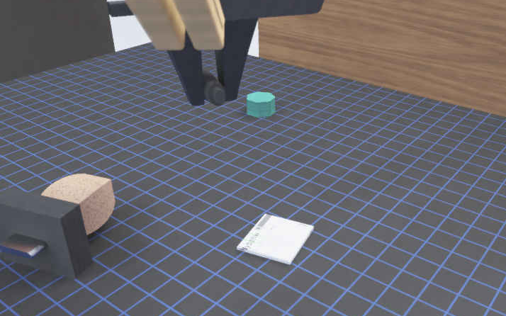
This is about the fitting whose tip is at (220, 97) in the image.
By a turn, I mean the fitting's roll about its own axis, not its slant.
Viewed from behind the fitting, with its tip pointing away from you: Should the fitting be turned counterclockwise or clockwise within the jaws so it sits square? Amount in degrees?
8° counterclockwise
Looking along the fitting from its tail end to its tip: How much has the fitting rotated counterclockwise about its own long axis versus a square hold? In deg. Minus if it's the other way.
-8
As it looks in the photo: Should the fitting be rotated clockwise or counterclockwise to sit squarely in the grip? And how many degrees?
8° clockwise
